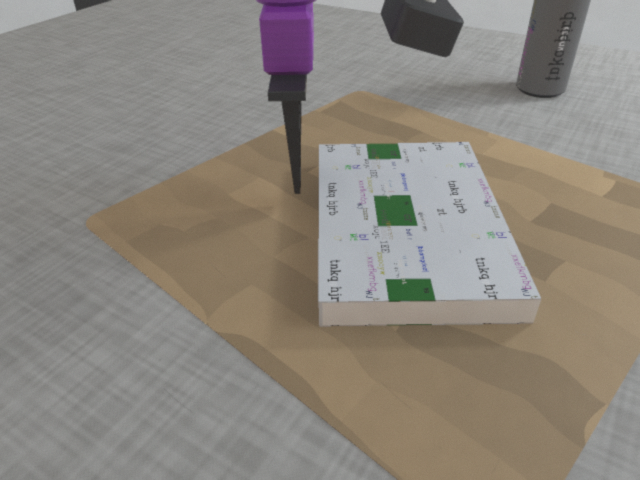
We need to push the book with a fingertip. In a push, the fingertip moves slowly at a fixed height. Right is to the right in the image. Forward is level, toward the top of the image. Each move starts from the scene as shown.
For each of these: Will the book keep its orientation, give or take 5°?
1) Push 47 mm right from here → No
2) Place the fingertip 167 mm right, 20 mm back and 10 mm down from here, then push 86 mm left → No
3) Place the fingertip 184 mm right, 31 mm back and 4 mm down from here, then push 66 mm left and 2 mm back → Yes
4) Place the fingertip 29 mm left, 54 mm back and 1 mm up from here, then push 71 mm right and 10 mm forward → Yes
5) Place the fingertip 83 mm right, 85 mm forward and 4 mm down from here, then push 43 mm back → Yes
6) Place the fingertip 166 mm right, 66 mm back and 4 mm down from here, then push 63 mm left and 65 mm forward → No
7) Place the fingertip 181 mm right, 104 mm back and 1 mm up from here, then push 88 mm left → No
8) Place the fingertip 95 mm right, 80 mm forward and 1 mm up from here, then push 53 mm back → Yes
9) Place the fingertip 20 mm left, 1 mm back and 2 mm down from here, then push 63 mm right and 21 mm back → Yes
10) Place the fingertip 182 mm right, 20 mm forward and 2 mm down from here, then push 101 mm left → No
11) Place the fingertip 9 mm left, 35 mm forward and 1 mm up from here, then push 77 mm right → No
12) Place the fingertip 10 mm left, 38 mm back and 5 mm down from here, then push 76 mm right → Yes
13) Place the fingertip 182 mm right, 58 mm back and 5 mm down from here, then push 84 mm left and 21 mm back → No
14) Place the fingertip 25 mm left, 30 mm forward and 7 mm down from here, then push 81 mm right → No
